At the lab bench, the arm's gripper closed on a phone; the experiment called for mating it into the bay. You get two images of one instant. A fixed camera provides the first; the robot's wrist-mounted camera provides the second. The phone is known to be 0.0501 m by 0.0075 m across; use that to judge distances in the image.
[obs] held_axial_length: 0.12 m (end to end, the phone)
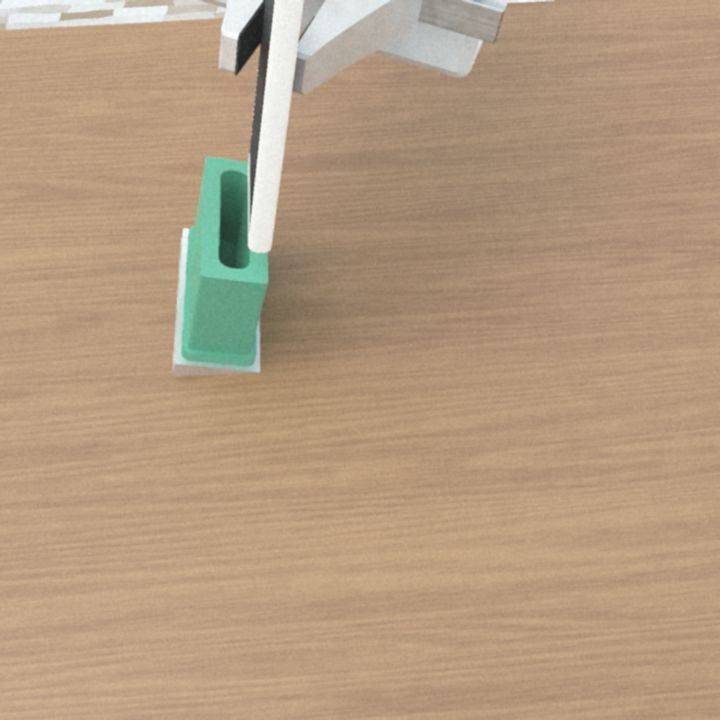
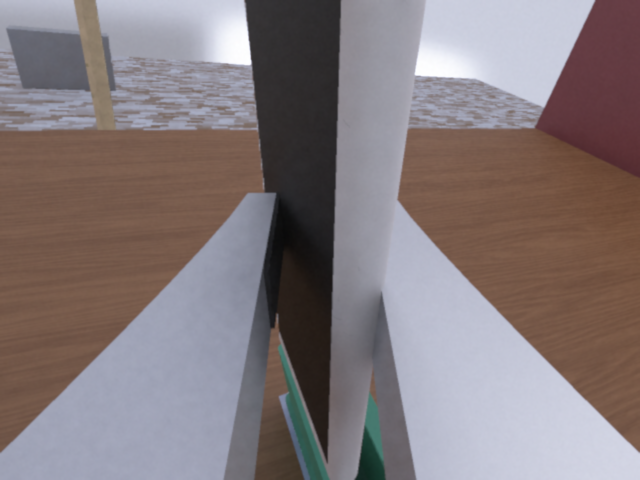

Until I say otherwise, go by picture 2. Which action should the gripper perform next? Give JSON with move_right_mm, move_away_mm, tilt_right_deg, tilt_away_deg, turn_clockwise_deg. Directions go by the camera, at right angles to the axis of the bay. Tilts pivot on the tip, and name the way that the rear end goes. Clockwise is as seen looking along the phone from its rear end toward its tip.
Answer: {"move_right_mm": 7.7, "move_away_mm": -2.6, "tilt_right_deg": -4, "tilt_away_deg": -1, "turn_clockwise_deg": 0}
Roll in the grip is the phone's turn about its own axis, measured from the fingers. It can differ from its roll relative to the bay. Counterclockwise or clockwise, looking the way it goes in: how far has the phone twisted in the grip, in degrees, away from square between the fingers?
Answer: counterclockwise, 21 degrees
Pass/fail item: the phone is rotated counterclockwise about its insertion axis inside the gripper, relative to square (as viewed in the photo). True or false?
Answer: True
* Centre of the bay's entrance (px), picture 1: [235, 216]
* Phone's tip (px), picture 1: [259, 203]
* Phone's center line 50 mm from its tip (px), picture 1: [273, 78]
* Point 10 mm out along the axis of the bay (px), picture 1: [239, 194]
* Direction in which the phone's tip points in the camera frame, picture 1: [-0.16, 0.68, 0.72]
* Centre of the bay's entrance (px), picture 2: [341, 416]
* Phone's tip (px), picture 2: [312, 393]
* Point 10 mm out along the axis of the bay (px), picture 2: [340, 400]
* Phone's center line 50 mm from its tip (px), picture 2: [310, 267]
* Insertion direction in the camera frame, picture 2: [0.07, 0.76, 0.64]
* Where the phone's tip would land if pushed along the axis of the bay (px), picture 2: [315, 411]
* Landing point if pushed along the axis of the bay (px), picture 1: [254, 227]
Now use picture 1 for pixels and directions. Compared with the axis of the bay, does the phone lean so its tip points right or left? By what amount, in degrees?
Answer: Right, 4°
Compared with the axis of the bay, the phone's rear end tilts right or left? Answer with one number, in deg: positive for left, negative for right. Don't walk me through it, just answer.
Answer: 4
